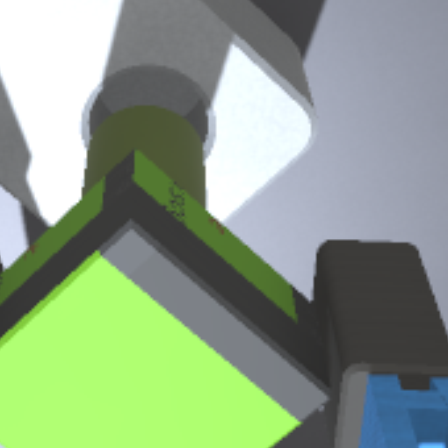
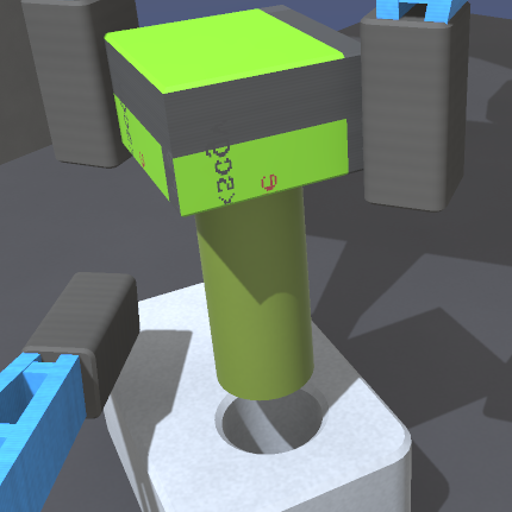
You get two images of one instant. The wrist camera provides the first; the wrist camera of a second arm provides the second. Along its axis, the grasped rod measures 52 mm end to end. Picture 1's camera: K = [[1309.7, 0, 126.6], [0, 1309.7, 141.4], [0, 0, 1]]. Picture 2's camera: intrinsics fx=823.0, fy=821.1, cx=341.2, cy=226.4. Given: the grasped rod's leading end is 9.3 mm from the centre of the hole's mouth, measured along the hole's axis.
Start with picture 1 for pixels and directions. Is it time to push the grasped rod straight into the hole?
Yes. It's lined up and straight, so slide it straight in.
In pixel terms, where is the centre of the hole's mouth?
(148, 128)
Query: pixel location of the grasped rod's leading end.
(145, 159)
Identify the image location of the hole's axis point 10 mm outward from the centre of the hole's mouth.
(147, 159)
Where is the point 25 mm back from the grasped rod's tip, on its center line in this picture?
(141, 255)
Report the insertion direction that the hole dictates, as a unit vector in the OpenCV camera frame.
[0.03, -0.42, 0.91]
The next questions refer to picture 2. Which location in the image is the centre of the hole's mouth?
(272, 413)
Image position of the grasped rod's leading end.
(265, 368)
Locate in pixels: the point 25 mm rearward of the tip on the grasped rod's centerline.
(251, 227)
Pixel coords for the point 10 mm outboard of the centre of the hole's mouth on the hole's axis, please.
(267, 363)
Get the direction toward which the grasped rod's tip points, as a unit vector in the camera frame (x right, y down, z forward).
[0.03, 0.87, 0.48]
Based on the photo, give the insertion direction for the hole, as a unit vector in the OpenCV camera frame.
[0.03, 0.87, 0.49]
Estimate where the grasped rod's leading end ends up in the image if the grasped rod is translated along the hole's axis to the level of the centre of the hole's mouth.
(270, 413)
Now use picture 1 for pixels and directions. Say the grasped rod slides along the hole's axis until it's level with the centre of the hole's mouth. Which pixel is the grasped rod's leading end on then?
(146, 129)
